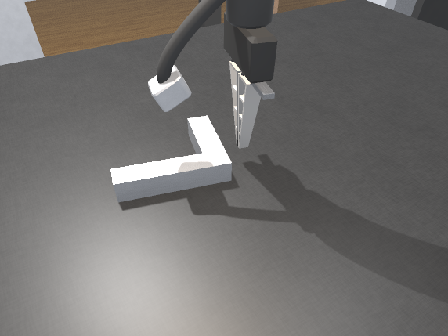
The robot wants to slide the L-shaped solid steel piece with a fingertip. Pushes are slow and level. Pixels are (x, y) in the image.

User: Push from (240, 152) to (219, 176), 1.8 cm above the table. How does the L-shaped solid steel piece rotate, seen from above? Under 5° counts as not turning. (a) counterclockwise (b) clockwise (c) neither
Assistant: b
